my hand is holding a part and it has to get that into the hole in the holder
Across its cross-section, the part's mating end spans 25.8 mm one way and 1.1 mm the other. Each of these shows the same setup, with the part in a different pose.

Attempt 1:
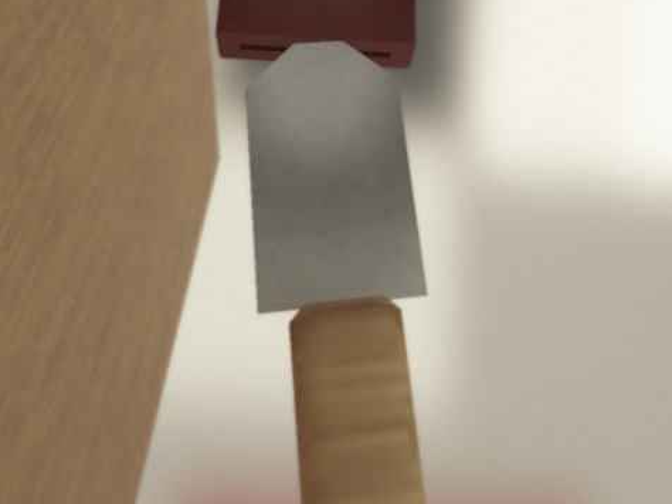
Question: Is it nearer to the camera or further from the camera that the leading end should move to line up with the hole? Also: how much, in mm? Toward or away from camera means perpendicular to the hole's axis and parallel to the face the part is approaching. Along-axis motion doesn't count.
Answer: Further, 4.5 mm
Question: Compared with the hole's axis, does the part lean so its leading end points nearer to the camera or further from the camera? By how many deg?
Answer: Nearer, 0.1 degrees
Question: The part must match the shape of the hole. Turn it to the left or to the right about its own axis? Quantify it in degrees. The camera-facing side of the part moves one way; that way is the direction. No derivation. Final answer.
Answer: 0.0 degrees
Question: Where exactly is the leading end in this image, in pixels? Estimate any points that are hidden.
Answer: (318, 43)
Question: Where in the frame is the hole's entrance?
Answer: (316, 51)
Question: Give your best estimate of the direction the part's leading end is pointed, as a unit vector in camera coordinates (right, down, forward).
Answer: [-0.12, -0.91, 0.41]

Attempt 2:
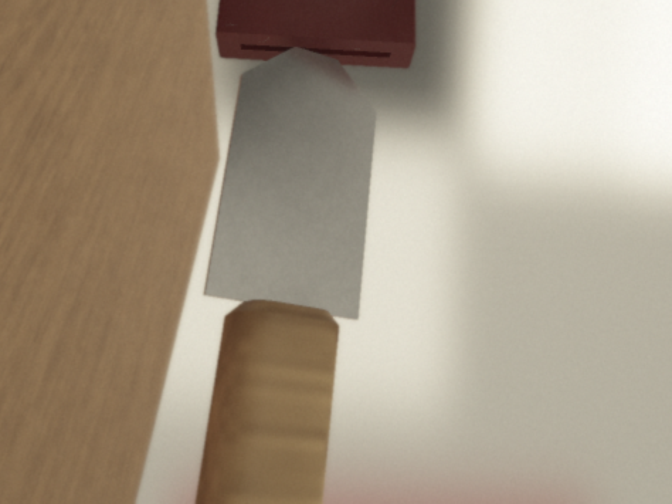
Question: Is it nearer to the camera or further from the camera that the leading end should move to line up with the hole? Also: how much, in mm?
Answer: Nearer, 0.3 mm
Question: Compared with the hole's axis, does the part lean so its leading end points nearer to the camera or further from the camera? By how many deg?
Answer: 0.0 degrees
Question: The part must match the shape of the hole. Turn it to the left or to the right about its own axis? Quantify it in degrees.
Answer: Left, 23.7 degrees
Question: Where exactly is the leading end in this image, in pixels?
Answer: (316, 53)
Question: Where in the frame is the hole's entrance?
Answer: (316, 51)
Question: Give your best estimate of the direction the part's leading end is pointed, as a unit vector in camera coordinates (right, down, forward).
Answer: [0.08, -0.90, 0.43]

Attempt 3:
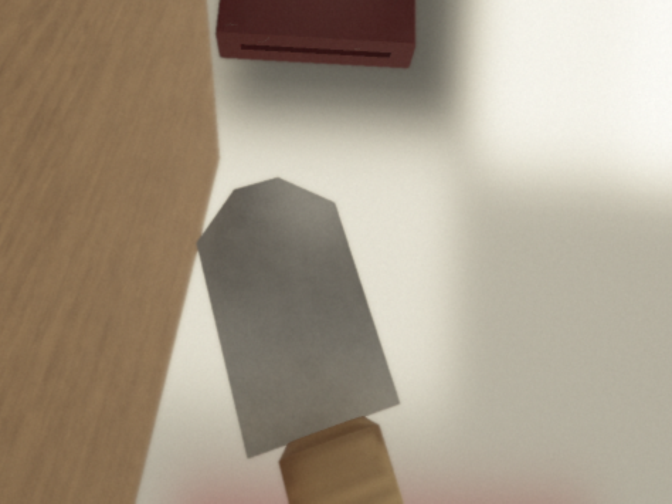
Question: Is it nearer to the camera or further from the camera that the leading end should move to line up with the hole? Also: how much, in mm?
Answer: Nearer, 16.5 mm
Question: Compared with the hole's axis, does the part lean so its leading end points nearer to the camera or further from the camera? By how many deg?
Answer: Further, 4.6 degrees
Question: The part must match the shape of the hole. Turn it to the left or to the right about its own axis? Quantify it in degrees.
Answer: 0.0 degrees
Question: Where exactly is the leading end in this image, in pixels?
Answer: (256, 183)
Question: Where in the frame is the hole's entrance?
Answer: (316, 51)
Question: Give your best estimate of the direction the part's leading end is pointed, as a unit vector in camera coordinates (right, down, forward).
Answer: [-0.32, -0.84, 0.43]

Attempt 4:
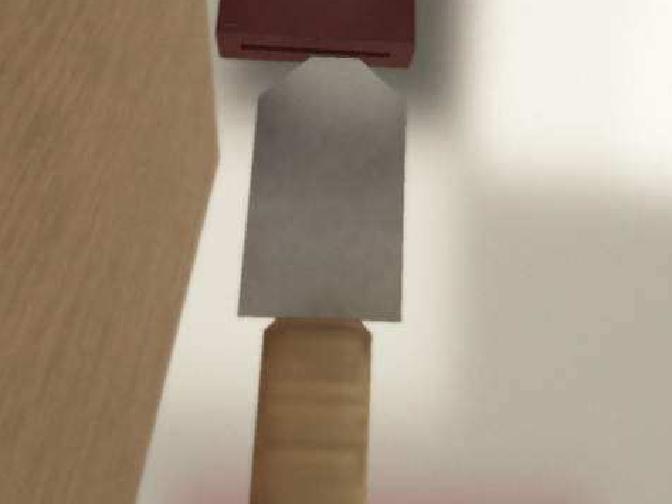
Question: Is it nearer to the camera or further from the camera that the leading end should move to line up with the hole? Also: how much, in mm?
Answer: Further, 1.1 mm
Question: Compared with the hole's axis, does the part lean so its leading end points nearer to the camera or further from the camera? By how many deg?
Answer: Nearer, 3.8 degrees
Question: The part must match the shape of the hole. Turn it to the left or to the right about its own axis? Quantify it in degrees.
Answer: Right, 4.3 degrees
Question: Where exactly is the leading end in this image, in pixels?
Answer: (335, 58)
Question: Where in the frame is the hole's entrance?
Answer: (316, 51)
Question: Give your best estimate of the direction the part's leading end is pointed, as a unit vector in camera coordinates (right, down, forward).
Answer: [0.03, -0.93, 0.36]

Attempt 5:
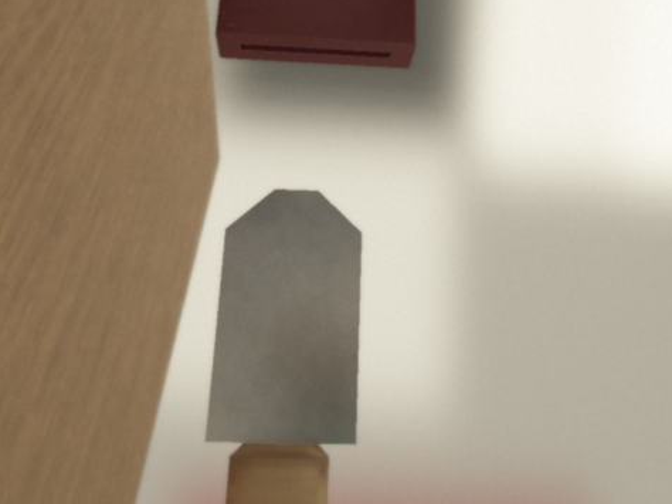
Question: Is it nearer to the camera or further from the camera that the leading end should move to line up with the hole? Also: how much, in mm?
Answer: Nearer, 21.5 mm
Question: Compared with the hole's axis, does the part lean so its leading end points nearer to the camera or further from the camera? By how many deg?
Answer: Nearer, 3.0 degrees
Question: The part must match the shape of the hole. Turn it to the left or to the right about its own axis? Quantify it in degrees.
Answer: Right, 2.3 degrees
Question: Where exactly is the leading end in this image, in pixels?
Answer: (296, 189)
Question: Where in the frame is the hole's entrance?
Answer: (316, 51)
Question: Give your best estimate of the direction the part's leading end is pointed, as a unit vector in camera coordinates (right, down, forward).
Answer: [0.02, -0.93, 0.38]

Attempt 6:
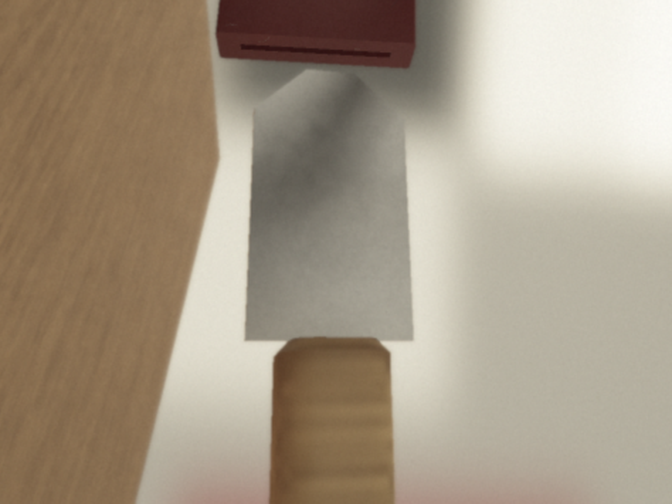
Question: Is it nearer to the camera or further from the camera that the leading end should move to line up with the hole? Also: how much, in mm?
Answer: Further, 3.0 mm
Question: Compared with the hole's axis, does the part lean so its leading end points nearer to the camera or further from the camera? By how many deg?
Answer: Nearer, 0.2 degrees
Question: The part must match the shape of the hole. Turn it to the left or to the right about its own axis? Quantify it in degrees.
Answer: Left, 10.2 degrees
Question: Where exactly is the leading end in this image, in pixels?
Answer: (330, 71)
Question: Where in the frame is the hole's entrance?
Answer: (316, 51)
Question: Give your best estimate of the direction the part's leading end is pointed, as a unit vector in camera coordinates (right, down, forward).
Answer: [-0.03, -0.91, 0.42]

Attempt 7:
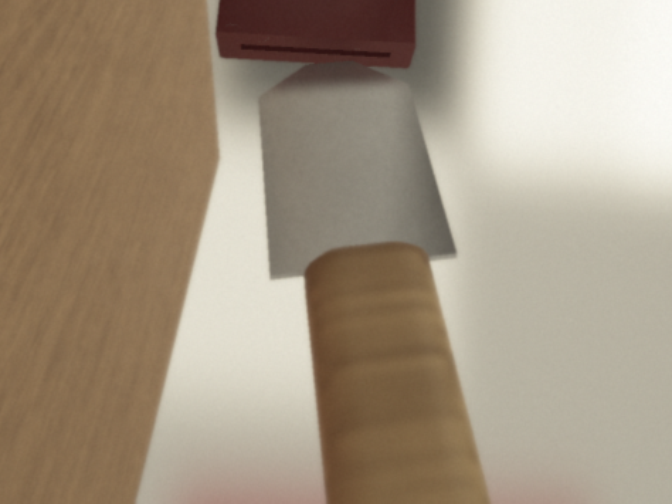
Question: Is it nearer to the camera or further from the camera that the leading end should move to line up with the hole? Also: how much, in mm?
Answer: Nearer, 0.2 mm
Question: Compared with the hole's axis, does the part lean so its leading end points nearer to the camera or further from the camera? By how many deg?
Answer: Further, 25.7 degrees
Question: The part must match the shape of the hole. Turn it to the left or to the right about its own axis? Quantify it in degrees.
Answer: Right, 2.5 degrees
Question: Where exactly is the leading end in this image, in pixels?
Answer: (329, 63)
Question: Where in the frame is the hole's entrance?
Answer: (316, 51)
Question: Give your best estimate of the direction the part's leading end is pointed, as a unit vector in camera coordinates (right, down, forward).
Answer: [-0.16, -0.63, 0.76]
